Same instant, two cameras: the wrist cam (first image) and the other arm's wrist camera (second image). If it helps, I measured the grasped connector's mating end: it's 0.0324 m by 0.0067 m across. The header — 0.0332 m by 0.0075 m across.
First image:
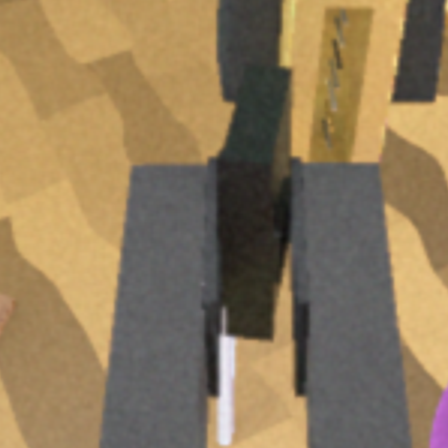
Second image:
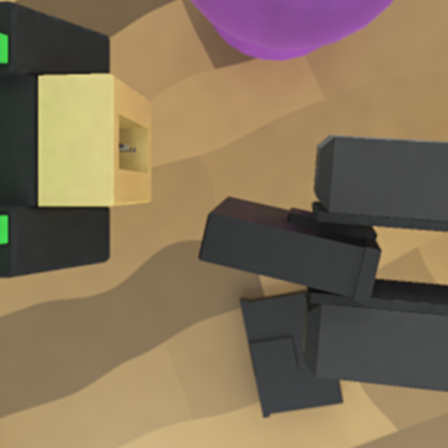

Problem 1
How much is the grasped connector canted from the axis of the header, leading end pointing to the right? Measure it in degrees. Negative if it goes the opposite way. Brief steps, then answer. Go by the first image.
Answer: Leading end at [270, 152]
20 mm back along its center line: [249, 243]
If it were straight, that would be at [282, 247]
The difference has a component of 30.9 px to the left
At about 7.24 px/mm, that's 30.9 / 7.24 = 4.3 mm
Its tail end leans asin(4.3 / 20) = 12° that way, so its leading end points to the right
Answer: 12

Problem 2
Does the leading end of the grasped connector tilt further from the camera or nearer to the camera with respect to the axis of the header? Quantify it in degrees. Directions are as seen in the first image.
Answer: Further, 4°

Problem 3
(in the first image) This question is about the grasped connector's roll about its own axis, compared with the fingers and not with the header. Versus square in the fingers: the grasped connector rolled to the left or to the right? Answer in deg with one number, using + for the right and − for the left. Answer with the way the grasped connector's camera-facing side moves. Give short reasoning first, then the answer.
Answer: Across its leading end, its midline runs from [248, 150] to [292, 154]
Square in the fingers, that would run from [248, 150] to [292, 154]
So it's rolled about 0°
Answer: 0

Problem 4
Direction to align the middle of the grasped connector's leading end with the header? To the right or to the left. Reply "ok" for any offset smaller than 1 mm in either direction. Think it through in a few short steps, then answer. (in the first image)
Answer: Leading end at [270, 152], header at [338, 94]
Gap along the axis ≈ 11.6 mm
Pushed straight in, it lands at [263, 104]
Its miss has a component of 75.3 px to the left
Scale that way ≈ 6.29 px/mm
Offset = 75.3 / 6.29 = 12.0 mm
Answer: Right

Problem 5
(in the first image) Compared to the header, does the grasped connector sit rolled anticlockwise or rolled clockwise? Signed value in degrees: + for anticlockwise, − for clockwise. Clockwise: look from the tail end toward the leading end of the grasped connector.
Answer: 4

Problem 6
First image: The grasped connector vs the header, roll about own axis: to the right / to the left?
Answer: Left

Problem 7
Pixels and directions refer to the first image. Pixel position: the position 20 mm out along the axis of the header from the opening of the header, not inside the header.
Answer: [356, 179]

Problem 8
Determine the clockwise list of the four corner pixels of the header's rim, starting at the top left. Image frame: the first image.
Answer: [325, 7], [374, 8], [350, 171], [306, 172]

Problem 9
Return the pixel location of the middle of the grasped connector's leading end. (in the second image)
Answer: [213, 224]

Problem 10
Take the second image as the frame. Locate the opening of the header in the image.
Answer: [134, 146]

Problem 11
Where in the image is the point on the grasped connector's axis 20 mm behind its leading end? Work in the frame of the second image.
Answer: [348, 256]

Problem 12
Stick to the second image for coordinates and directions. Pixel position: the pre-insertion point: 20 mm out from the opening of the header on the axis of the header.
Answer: [270, 145]

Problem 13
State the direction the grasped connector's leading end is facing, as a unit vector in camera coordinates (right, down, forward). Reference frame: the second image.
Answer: [-0.94, -0.22, 0.25]

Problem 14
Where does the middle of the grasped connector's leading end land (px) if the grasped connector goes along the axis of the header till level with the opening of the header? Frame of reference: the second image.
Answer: [136, 224]

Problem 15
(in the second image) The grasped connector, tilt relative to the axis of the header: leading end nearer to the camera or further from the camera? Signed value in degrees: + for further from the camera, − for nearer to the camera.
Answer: 1

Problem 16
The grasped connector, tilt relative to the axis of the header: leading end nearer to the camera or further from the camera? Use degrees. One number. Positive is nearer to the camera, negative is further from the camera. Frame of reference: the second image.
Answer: -1
